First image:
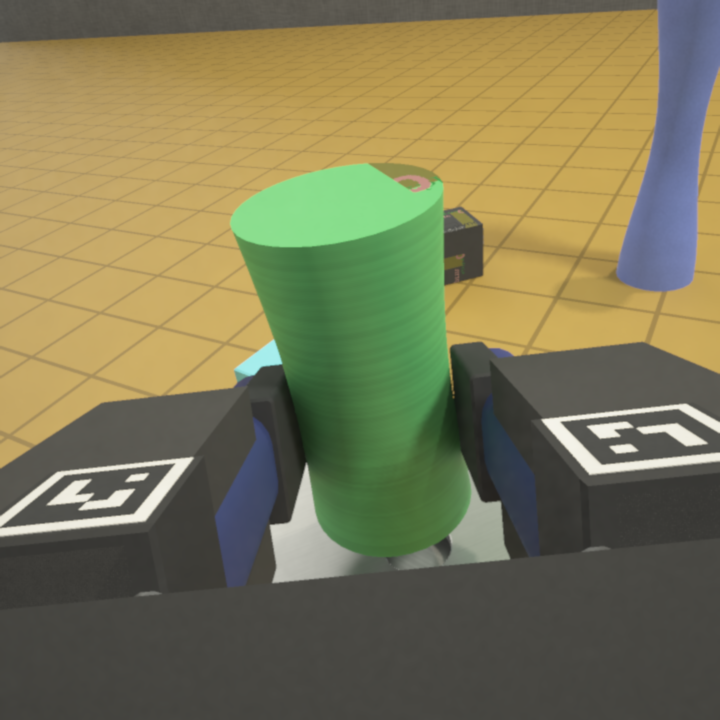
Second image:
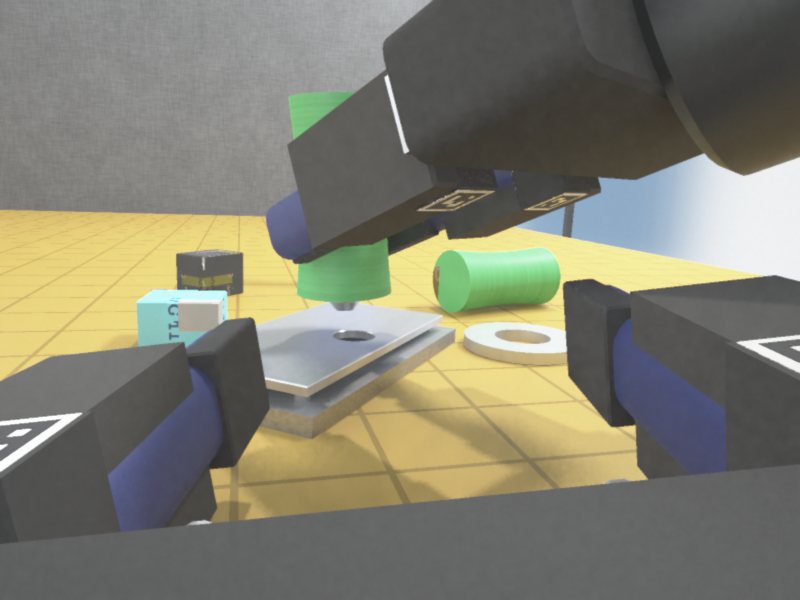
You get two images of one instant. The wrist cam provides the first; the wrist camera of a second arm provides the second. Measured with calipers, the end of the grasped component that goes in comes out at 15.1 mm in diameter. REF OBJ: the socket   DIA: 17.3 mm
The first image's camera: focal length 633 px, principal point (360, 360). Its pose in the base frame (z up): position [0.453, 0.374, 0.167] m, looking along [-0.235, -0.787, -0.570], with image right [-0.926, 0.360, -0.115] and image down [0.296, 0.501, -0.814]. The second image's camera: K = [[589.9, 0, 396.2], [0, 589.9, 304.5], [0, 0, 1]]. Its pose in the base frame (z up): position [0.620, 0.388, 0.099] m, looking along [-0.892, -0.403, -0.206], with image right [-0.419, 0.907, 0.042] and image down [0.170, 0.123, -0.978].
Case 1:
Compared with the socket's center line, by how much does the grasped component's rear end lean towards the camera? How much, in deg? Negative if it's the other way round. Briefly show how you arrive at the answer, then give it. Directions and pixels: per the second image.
If it were straight, the grasped component would be seen about 78° from end-on
It's seen about 77° from end-on
Its rear end leans 78 - 77 = 1° towards the camera, so its leading end points away from the camera
Answer: 1

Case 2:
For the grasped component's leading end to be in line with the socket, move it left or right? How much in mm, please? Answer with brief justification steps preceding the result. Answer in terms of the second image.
Leading end at (344, 308), socket at (353, 335)
Gap along the axis ≈ 11.4 mm
Pushed straight in, it lands at (344, 336)
Its miss has a component of 9.5 px left
Scale that way ≈ 2.49 px/mm
Offset = 9.5 / 2.49 = 3.8 mm
Answer: right, 3.8 mm

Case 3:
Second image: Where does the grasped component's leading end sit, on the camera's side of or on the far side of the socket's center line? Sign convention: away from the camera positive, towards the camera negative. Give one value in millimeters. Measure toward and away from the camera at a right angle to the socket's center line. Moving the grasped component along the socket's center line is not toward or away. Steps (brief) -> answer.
The second image: leading end at (344, 308), socket at (353, 335)
The first image: leading end at (395, 512), socket at (416, 543)
Let g be the gap along the axis, d the offset away from the second image's camera, and s the offset to the right in the second image
s ≈ -3.8 mm
In the second image it looks 10.5 mm out along the axis: 0.97 g + 0.26 d = 10.5
In the first image it looks -4.4 mm across the axis (right is positive): 0.65 d + 0.76 s = -4.4
Solving: g = 11.4 mm, d = -2.3 mm
Answer: -2.3

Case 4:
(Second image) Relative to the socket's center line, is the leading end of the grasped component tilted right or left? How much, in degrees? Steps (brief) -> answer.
Leading end at (344, 308)
50 mm back along its center line: (341, 180)
If it were straight, that would be at (347, 180)
The difference has a component of 6.1 px left
At about 2.65 px/mm, that's 6.1 / 2.65 = 2.3 mm
Its rear end leans asin(2.3 / 50) = 3° that way, so its leading end points right
Answer: right, 3°
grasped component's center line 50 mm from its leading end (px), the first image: (362, 340)
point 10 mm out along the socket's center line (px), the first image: (414, 517)
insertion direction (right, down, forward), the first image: [0.12, 0.81, 0.57]
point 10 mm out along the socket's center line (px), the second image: (354, 311)
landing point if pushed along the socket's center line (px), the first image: (399, 542)
